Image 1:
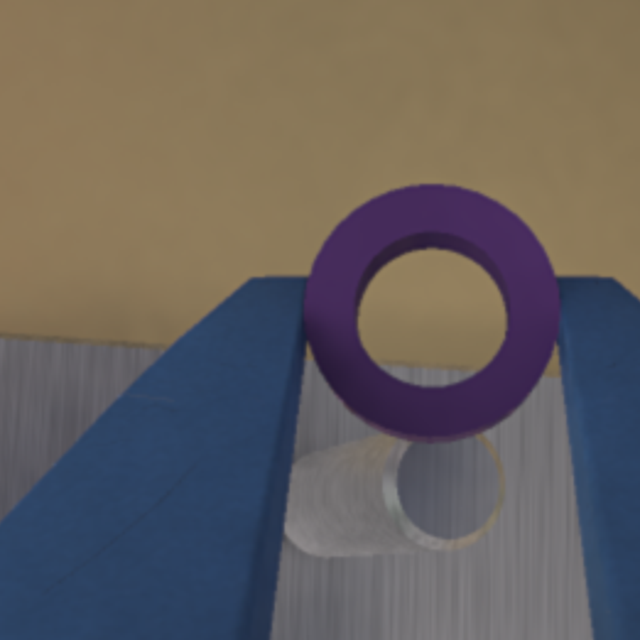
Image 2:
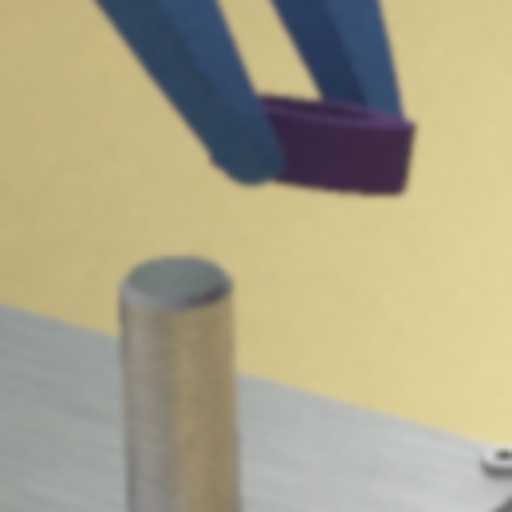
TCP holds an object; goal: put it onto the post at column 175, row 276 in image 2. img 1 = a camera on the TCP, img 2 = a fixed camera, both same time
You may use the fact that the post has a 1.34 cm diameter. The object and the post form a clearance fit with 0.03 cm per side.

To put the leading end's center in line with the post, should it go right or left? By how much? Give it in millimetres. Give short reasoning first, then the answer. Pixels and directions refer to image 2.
Leading end at (307, 178), post at (175, 276)
Gap along the axis ≈ 13.0 mm
Pushed straight on, it lands at (310, 281)
Its miss has a component of 134.2 px right
Scale that way ≈ 8.72 px/mm
Offset = 134.2 / 8.72 = 15.4 mm
Final answer: left, 15.4 mm

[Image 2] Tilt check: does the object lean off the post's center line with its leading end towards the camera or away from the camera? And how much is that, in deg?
towards, 18°

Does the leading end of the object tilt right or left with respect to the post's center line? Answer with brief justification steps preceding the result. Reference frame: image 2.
Leading end at (307, 178)
10 mm back along its center line: (321, 91)
If it were straight, that would be at (305, 97)
The difference has a component of 16.4 px right
At about 8.83 px/mm, that's 16.4 / 8.83 = 1.9 mm
Its tail end leans asin(1.9 / 10) = 11° that way, so its leading end points left
Final answer: left

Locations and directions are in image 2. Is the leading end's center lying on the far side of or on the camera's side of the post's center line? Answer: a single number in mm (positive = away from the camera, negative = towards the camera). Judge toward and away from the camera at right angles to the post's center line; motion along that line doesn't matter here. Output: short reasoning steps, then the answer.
Image 2: leading end at (307, 178), post at (175, 276)
Image 1: leading end at (432, 321), post at (448, 483)
Let g be the gap along the axis, d the offset away from image 2's camera, and s the offset to the right in image 2
s ≈ 15.4 mm
In image 2 it looks 10.5 mm out along the axis: 0.9 g + 0.43 d - 0.01 s = 10.5
In image 1 it looks 1.0 mm out along the axis: 0.36 g - 0.85 d - 0.39 s = 1.0
Solving: g = 13.1 mm, d = -2.7 mm
Final answer: -2.7
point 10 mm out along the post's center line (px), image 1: (486, 476)
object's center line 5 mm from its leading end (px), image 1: (432, 313)
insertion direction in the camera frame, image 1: [-0.35, 0.19, 0.92]
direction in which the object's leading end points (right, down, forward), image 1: [0.00, 0.18, 0.98]
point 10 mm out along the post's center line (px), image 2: (172, 197)
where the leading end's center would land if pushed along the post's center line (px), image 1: (387, 341)
